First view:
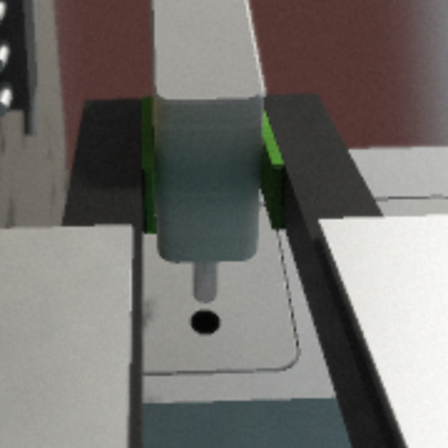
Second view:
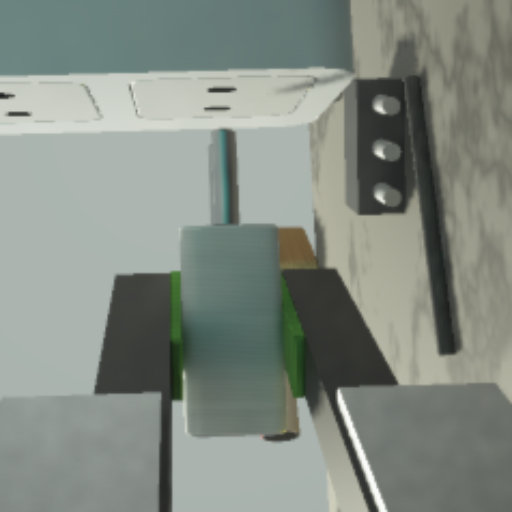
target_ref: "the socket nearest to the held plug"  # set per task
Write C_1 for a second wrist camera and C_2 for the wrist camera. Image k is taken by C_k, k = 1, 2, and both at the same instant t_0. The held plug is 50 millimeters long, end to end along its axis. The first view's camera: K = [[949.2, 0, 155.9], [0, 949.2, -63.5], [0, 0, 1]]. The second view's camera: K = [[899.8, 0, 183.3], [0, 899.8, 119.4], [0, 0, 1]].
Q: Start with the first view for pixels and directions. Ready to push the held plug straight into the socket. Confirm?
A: Yes. It's lined up and straight, so guide it straight in.
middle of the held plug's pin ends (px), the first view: (201, 253)
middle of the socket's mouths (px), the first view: (201, 280)
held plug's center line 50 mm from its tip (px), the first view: (202, 31)
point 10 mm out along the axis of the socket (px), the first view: (202, 242)
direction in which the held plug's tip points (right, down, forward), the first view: [0.02, 0.88, 0.48]
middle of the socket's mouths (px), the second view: (219, 99)
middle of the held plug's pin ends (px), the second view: (221, 137)
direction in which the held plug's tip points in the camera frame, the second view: [-0.03, -0.99, 0.16]
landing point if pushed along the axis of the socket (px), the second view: (219, 99)
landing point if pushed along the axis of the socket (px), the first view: (201, 280)
